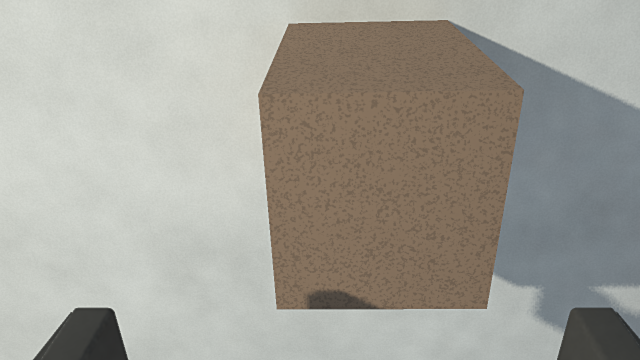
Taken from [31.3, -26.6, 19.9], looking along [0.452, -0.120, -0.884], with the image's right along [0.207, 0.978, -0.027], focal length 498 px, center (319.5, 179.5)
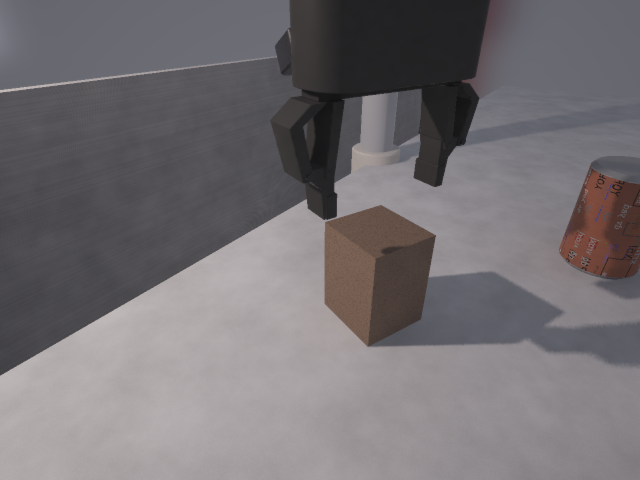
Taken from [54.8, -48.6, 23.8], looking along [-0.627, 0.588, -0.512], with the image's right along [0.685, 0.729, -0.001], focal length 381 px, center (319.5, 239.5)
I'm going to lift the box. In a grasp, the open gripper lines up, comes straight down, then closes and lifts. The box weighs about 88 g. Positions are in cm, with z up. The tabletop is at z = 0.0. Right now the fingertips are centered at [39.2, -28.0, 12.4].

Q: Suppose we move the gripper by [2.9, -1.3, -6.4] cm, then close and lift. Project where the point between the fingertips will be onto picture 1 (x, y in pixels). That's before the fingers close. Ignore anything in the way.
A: [318, 273]

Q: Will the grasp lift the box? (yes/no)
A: no

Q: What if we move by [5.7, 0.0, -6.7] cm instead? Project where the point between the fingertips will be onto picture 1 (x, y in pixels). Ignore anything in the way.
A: [366, 319]

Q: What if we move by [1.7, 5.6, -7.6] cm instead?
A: [505, 194]
